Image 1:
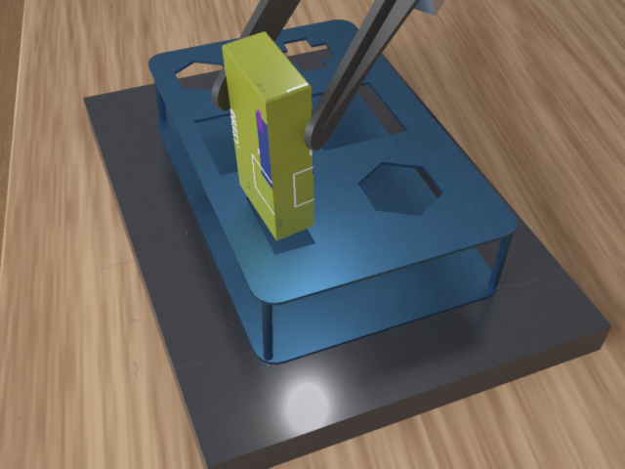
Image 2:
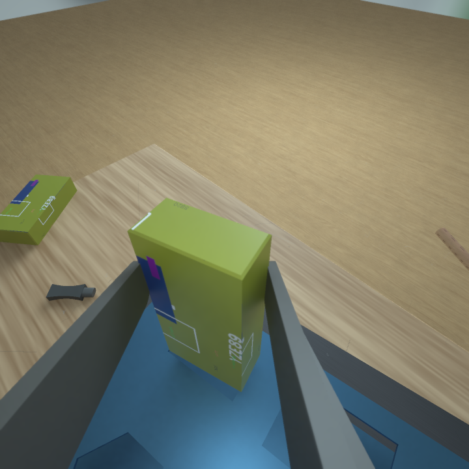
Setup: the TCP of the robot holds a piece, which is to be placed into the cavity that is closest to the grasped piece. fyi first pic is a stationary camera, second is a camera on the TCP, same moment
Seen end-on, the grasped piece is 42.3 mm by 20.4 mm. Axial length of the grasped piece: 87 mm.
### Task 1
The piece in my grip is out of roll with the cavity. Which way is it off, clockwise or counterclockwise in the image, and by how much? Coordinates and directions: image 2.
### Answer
Counterclockwise, by 6°.
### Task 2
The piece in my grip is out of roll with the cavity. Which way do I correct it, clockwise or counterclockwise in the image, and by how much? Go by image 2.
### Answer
Clockwise, by 6°.
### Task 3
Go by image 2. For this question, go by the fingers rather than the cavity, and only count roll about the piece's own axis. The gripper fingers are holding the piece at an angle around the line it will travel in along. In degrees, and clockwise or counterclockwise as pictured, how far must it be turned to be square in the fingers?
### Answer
29 degrees, counterclockwise
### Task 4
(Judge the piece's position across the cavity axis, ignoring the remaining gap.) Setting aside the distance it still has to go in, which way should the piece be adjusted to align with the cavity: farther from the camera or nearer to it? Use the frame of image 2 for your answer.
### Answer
Farther
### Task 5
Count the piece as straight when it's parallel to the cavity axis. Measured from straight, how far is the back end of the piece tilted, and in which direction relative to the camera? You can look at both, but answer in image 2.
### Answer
5°, away from the camera
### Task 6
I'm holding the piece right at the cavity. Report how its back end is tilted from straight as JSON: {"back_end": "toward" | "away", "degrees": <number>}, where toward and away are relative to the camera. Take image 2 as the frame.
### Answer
{"back_end": "away", "degrees": 5}
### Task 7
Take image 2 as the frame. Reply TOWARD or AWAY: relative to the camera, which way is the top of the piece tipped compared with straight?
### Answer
AWAY
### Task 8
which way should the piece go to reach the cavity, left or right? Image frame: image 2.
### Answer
left
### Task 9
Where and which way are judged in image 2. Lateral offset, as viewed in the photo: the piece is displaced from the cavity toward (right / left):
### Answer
Right
